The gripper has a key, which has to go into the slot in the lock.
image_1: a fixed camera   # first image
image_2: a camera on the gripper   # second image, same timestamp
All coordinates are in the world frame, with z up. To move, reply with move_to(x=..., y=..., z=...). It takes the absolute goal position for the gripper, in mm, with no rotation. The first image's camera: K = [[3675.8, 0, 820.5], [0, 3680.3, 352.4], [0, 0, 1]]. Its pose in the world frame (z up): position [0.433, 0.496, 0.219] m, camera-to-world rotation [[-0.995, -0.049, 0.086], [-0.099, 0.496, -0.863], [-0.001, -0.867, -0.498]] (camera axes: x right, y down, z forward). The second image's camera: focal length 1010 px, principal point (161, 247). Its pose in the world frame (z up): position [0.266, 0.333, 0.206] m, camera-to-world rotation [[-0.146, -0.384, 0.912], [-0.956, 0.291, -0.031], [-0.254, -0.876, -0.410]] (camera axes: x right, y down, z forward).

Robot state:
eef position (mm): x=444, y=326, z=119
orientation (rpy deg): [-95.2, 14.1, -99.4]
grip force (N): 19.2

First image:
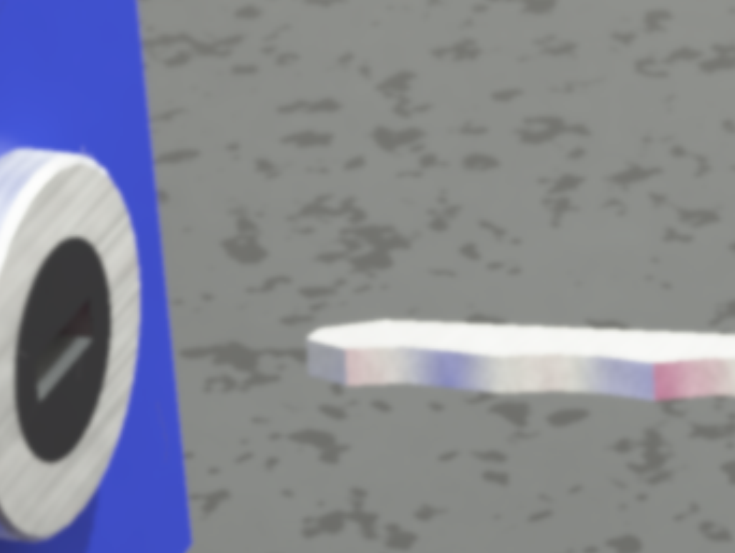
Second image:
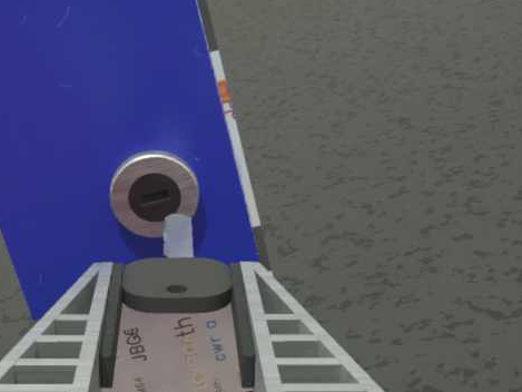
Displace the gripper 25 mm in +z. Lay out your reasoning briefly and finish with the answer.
Now at x=444, y=326, z=119
Move by x=0, y=0, z=25
x: 444 + 0 = 444
y: 326 + 0 = 326
z: 119 + 25 = 144
Final answer: move_to(x=444, y=326, z=144)

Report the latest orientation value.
[-95.2, 14.1, -99.4]

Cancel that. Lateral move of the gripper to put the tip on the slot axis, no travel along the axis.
move_to(x=445, y=331, z=120)
